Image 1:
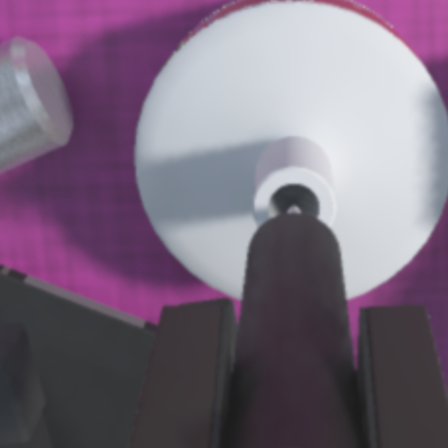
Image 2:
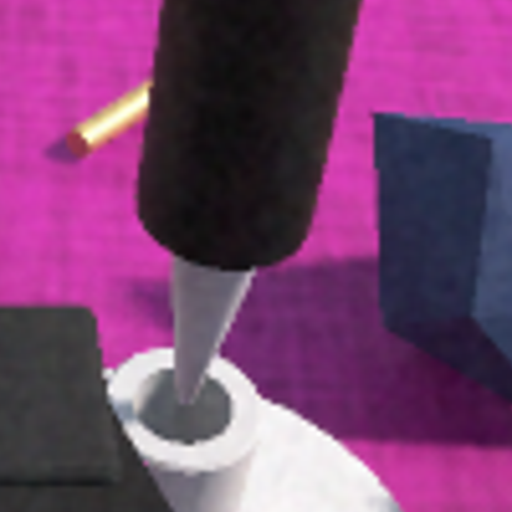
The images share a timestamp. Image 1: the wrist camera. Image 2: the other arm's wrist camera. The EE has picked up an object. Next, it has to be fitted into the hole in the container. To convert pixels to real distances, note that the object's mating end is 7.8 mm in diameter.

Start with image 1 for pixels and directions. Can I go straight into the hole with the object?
Yes. It's lined up and straight, so guide it straight in.
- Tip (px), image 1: (294, 210)
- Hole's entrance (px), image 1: (293, 208)
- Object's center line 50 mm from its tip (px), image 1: (294, 347)
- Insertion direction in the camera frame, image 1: [0.00, -0.14, 0.99]
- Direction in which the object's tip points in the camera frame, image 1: [0.00, -0.14, 0.99]
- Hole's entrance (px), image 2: (183, 405)
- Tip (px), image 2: (185, 397)
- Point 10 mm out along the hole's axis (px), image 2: (200, 319)
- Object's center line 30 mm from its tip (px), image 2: (242, 107)
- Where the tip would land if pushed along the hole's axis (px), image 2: (183, 406)
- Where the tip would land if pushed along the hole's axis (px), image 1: (294, 208)
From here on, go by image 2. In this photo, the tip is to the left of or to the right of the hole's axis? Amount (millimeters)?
0 mm
